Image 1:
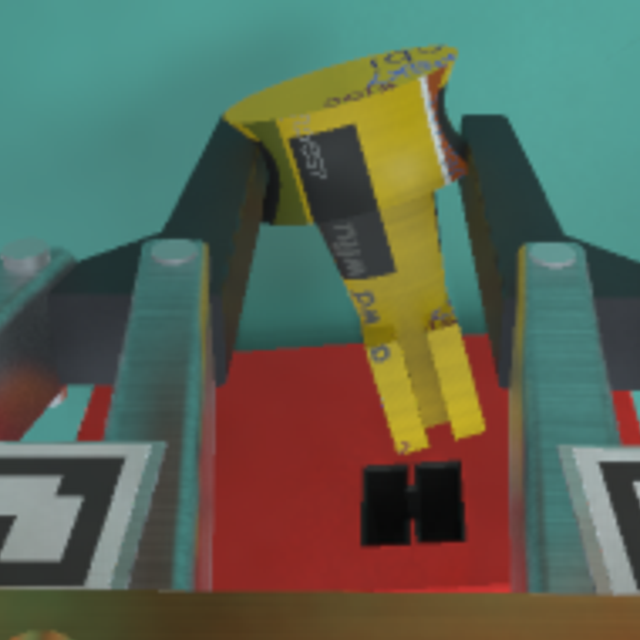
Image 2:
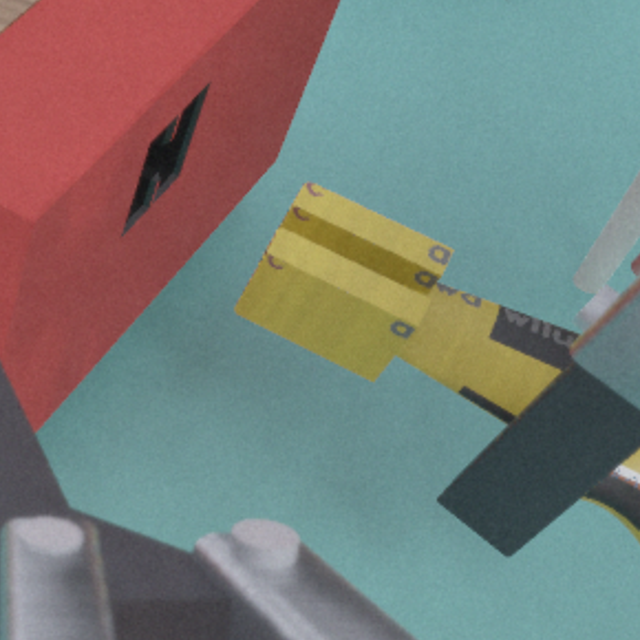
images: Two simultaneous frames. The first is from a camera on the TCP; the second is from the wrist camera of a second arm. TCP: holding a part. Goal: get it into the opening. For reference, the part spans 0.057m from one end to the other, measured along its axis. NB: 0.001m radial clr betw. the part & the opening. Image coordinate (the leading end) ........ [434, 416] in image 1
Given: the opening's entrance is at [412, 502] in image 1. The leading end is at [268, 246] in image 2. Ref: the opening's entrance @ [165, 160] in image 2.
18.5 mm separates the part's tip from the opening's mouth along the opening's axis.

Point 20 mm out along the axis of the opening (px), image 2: [298, 227]
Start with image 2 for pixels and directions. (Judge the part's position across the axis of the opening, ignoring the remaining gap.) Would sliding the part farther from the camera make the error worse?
No
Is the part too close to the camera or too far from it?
Too close
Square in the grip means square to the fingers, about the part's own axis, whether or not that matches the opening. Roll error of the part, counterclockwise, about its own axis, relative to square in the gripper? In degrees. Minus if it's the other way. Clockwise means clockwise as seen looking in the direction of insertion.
7
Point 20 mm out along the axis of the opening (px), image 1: [400, 414]
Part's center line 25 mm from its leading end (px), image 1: [397, 284]
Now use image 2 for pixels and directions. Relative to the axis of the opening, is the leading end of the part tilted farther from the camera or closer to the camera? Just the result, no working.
Closer
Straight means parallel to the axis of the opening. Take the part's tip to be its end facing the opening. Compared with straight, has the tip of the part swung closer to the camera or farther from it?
closer
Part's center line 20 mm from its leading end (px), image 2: [412, 316]
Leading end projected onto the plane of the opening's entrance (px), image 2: [145, 184]
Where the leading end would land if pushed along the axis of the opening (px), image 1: [443, 496]
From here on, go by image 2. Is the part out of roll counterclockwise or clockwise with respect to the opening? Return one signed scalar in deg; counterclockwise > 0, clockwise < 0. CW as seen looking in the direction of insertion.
9
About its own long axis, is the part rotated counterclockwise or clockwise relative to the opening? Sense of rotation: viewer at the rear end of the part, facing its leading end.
Counterclockwise
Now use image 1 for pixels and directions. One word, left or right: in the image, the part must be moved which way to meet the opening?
left
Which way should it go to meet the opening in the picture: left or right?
Left
